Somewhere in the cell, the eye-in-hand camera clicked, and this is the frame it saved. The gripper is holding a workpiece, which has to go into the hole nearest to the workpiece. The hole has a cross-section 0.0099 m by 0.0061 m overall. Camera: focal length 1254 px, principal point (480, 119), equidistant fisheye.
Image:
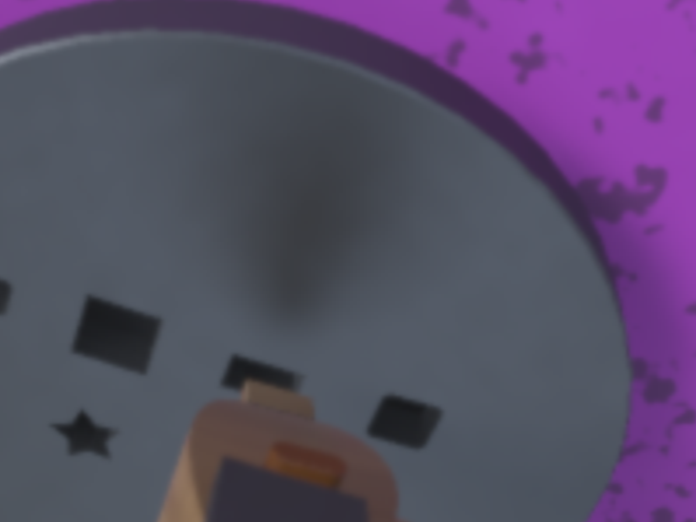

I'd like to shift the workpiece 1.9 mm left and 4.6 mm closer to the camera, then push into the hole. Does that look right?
No. That move goes the wrong way. Tilt the workpiece's rear end 3 degrees left and 10 degrees farther from the camera, pivoting on its tip. Shift the workpiece 1.9 mm left and 4.6 mm farther from the camera. Then push it straight in.

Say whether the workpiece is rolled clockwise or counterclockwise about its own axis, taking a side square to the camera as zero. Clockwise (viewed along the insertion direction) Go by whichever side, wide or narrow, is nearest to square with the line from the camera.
clockwise
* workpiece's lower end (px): (274, 403)
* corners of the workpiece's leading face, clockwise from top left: (248, 379), (311, 397), (300, 426), (237, 409)
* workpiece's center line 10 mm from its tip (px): (274, 450)
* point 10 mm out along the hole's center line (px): (255, 433)
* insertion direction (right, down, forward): [-0.04, -0.50, 0.86]
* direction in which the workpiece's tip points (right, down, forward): [-0.13, -0.36, 0.92]
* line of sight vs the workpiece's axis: 34 degrees
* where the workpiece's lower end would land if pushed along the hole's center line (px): (280, 357)
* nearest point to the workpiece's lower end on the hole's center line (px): (256, 427)
